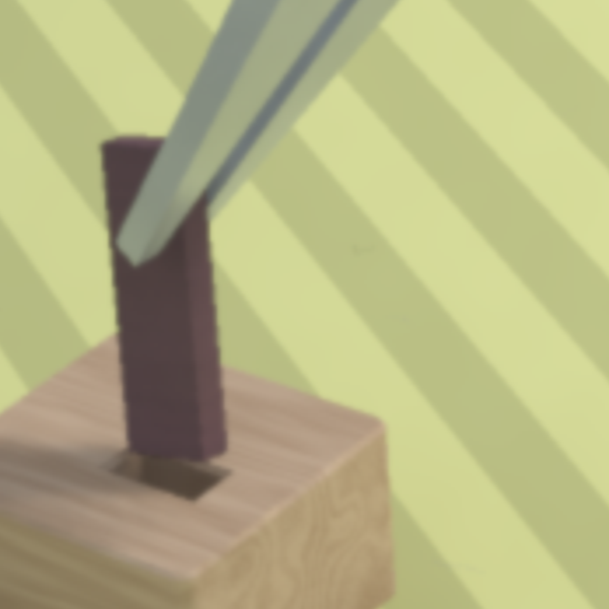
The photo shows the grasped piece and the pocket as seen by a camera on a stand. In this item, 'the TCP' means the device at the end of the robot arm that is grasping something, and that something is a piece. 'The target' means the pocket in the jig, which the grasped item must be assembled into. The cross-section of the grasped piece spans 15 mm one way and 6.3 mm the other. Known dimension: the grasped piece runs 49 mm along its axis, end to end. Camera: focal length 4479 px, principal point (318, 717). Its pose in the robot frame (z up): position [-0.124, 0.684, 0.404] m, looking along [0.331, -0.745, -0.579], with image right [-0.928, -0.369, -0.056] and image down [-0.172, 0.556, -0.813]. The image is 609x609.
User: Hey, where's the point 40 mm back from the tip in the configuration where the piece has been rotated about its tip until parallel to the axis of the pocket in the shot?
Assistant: (158, 228)
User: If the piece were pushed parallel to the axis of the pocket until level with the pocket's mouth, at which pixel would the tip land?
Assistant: (179, 467)
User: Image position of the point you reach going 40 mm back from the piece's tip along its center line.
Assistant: (156, 201)
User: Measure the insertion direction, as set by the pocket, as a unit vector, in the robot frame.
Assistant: [0.00, 0.00, -1.00]
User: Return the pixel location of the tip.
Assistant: (178, 453)
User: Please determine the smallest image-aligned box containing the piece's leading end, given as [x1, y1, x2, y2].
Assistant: [128, 443, 228, 463]
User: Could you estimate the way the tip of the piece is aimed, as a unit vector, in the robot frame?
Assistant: [-0.12, 0.25, -0.96]
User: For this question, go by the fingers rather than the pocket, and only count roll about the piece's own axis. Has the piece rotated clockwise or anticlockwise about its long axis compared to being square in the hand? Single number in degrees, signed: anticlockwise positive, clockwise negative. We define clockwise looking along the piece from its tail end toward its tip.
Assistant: 1
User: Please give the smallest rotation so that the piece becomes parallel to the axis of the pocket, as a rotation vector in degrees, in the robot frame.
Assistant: [-15, -7, 0]
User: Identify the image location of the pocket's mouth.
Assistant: (165, 469)
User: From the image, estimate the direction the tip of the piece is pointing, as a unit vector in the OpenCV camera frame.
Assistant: [0.07, 0.94, 0.33]
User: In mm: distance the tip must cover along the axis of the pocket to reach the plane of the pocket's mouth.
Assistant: 2.6 mm
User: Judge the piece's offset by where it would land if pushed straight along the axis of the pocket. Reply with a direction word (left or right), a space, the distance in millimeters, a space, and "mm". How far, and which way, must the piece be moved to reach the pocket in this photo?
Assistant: left 2.1 mm
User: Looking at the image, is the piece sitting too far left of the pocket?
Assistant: No
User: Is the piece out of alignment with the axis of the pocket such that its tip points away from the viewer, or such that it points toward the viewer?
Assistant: toward
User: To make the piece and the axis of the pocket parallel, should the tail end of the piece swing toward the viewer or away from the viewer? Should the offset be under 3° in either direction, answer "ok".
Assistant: toward
